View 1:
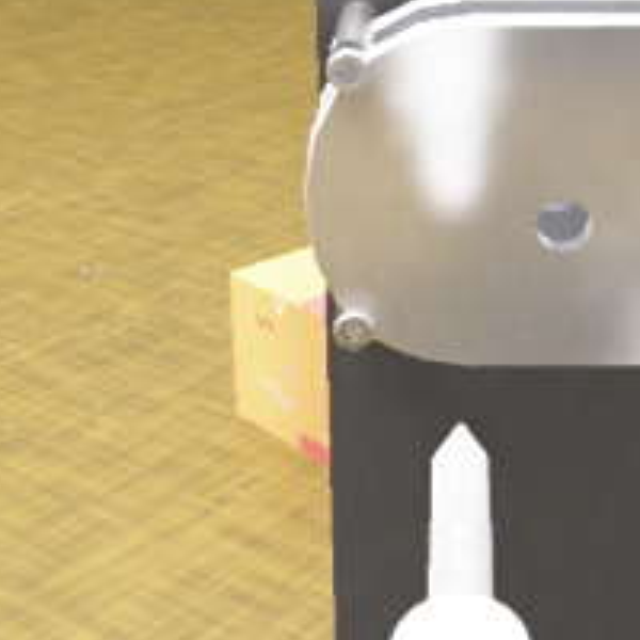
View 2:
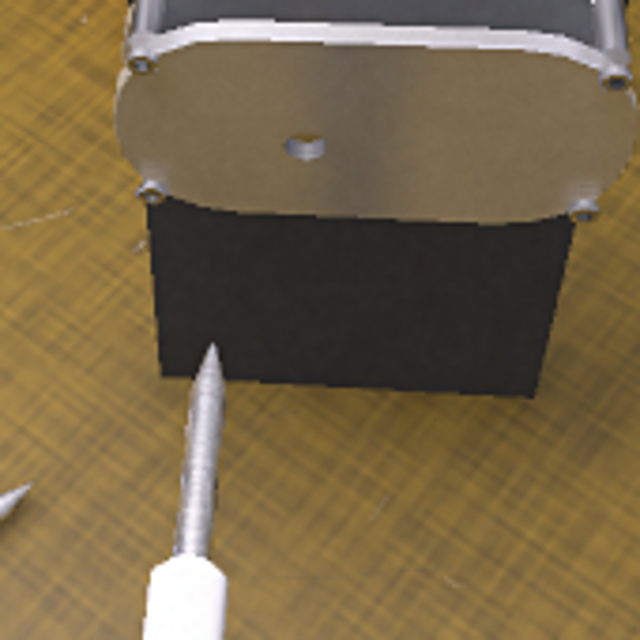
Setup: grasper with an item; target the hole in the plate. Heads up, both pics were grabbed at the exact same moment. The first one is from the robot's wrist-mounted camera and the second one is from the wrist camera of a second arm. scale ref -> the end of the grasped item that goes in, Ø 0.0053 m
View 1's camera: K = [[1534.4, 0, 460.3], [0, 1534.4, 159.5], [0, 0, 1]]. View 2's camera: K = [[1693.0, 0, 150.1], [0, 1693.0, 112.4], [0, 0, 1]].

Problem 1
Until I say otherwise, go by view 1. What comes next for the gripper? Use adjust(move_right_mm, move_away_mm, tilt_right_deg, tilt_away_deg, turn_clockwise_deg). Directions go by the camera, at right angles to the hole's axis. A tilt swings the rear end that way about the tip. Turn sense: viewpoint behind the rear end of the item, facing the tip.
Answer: adjust(13.5, -7.9, 0, 2, 0)
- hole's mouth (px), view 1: (563,226)
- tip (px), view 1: (460,428)
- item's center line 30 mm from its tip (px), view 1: (460,594)
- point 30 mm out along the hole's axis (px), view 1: (586,332)
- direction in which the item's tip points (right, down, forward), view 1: [0.00, -0.28, 0.96]
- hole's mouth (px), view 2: (305,146)
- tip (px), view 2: (213,346)
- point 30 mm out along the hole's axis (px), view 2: (297,303)
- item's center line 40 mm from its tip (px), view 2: (188,591)
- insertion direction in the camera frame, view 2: [0.10, -0.76, 0.64]
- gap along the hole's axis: 3.21 cm
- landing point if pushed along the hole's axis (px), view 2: (227,179)
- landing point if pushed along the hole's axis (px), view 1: (457,299)
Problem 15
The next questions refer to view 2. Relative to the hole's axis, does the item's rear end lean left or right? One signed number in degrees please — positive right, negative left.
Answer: -1
